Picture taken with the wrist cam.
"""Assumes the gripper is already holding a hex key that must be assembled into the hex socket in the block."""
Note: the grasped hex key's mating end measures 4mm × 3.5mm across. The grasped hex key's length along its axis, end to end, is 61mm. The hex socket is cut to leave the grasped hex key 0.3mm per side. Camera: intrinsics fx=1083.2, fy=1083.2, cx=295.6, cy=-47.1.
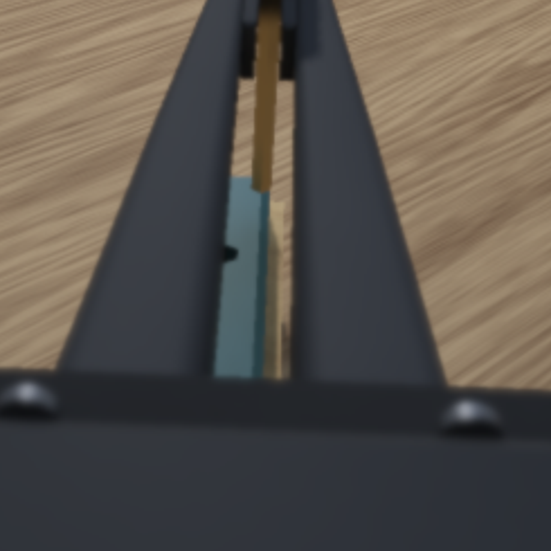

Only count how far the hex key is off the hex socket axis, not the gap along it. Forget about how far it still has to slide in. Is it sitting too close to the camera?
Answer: No
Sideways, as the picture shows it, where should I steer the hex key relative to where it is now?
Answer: Further left
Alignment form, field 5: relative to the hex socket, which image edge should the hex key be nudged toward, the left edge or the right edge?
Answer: Left edge
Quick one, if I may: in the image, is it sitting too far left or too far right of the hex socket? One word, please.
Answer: right
